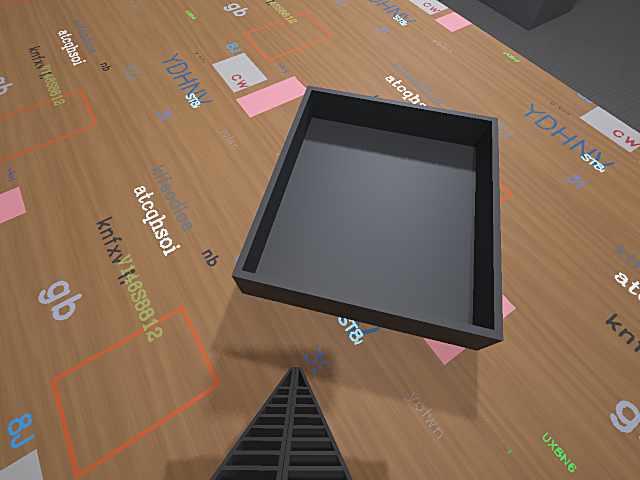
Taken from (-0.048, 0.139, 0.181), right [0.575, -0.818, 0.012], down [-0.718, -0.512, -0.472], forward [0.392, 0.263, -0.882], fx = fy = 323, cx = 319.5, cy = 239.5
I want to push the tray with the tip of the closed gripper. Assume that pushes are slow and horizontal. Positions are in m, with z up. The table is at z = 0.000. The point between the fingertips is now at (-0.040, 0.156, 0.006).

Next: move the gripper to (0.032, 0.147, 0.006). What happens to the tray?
It slides, and turns counterclockwise by about 10° (seen from above).
